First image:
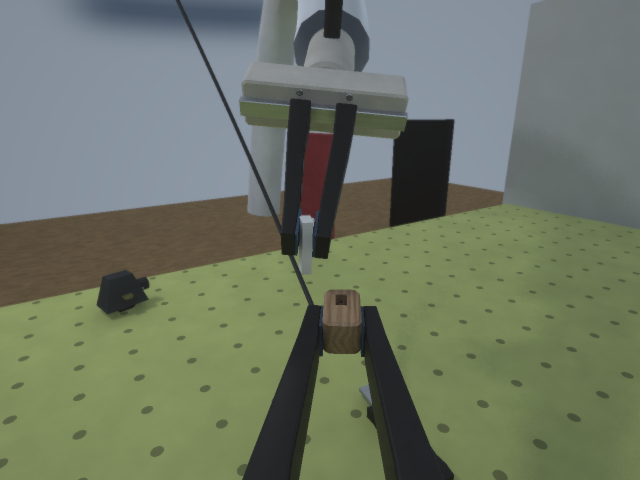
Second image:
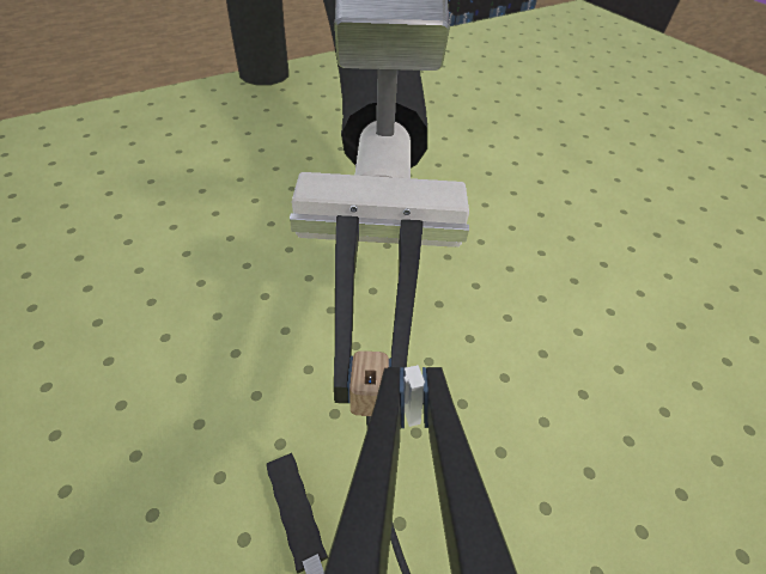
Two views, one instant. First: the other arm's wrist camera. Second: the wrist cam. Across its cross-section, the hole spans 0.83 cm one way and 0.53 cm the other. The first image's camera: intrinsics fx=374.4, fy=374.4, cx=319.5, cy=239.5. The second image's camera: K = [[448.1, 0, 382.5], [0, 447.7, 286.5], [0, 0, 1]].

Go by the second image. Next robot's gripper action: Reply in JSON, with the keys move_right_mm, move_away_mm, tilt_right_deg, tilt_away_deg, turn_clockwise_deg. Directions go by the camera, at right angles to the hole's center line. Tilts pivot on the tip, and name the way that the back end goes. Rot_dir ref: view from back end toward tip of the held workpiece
{"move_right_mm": -20.0, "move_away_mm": 20.3, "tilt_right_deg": 3, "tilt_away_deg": 3, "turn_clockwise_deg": 16}
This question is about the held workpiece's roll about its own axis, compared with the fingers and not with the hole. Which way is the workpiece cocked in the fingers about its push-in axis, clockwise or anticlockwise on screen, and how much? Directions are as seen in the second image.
anticlockwise, 16°
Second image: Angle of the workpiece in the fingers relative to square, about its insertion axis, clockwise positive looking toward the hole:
-16°
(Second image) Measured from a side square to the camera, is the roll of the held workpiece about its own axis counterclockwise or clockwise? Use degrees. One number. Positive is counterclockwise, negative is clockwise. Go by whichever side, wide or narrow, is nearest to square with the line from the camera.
21
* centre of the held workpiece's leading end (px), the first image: [305, 270]
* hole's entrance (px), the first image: [341, 299]
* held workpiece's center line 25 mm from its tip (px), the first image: [306, 226]
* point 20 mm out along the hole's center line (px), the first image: [341, 262]
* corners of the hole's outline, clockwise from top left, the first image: [335, 294], [346, 294], [346, 305], [335, 305]
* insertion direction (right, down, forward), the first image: [0.02, 0.88, 0.47]
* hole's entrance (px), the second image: [370, 377]
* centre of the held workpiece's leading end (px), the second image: [412, 417]
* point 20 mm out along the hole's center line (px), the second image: [372, 347]
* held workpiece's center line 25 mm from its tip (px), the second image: [414, 382]
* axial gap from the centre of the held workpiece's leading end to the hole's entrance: 1.8 mm
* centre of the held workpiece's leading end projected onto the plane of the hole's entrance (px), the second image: [411, 419]
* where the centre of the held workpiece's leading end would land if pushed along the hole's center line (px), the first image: [305, 273]
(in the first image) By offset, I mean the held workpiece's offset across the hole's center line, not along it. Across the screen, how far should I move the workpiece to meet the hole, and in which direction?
17.4 mm to the right
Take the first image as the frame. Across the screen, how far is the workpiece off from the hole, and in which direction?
17.4 mm to the left
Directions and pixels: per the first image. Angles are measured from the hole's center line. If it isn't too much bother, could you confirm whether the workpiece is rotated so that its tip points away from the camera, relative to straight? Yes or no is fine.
No
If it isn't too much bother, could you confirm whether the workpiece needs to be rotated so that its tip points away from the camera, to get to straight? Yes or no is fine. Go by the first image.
Yes
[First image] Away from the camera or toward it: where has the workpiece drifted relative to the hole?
Away from it
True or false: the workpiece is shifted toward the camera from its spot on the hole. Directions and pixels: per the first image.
False
